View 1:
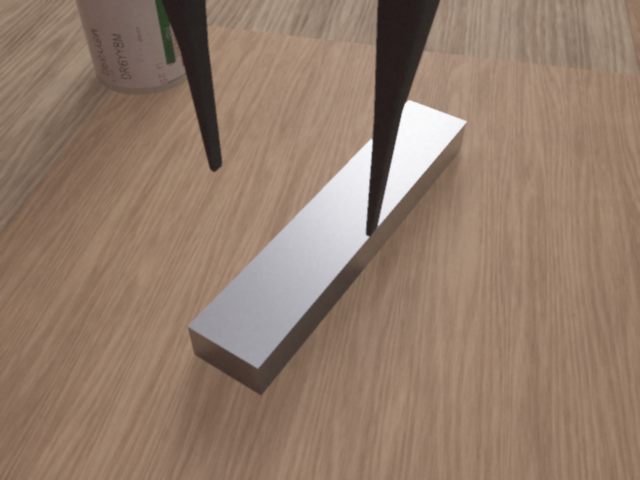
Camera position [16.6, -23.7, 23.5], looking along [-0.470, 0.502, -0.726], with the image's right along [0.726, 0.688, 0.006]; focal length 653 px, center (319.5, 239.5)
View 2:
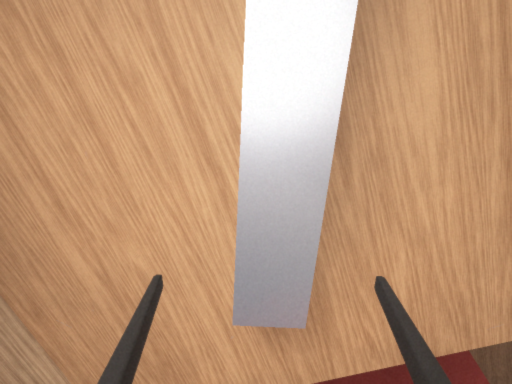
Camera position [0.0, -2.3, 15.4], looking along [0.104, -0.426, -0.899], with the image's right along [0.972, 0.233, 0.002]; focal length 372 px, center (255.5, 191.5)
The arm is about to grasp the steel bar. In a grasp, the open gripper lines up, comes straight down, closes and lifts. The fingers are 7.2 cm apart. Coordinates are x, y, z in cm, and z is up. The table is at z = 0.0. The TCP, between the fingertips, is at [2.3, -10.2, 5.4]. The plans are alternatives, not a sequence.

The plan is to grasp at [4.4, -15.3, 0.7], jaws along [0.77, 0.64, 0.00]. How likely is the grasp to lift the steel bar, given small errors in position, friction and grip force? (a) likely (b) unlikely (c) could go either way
b

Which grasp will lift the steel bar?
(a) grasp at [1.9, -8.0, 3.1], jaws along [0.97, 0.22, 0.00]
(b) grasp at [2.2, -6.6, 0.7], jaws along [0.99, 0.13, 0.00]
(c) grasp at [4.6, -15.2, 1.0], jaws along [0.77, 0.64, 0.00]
(b)

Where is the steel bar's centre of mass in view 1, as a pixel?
[347, 223]

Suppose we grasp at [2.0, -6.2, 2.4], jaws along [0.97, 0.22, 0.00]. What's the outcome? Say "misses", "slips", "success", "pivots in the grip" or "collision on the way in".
misses

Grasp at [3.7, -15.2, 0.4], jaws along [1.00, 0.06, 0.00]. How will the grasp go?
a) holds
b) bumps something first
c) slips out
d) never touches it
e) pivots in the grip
e

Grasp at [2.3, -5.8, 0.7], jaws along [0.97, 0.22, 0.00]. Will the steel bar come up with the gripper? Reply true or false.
true

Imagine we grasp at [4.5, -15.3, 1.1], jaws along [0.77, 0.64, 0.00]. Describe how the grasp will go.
It slips out as the fingers close.

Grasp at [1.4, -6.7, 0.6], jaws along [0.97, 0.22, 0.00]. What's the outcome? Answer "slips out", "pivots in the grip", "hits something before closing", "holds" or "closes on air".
holds

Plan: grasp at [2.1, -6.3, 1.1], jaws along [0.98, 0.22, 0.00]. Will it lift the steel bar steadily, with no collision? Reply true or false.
true

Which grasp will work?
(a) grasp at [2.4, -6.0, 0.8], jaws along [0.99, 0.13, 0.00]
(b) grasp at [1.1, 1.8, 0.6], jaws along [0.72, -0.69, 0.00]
(a)
